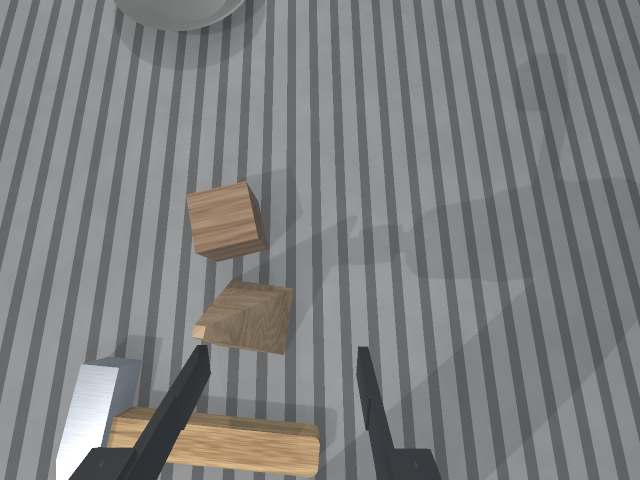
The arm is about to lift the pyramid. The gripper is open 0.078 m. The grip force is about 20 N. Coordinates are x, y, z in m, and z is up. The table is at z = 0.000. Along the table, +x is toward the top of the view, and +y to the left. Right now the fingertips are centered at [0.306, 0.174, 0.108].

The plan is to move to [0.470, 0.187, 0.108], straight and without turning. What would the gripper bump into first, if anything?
The pyramid

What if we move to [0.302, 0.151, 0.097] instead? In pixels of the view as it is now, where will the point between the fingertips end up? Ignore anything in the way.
[325, 363]

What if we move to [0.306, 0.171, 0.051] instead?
[296, 343]

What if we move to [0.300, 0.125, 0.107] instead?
[375, 372]

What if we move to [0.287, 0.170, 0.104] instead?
[290, 396]

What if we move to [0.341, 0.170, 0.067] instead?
[297, 294]

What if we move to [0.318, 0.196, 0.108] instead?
[242, 335]

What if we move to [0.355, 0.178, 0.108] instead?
[278, 267]

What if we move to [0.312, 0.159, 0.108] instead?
[311, 348]
